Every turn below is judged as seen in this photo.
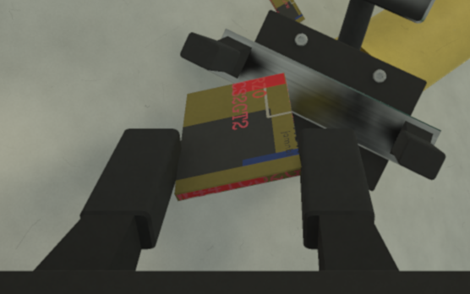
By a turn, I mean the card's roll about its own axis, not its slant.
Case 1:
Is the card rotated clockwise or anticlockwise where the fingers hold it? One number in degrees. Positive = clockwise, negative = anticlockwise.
-11
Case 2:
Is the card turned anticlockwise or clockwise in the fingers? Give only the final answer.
Anticlockwise
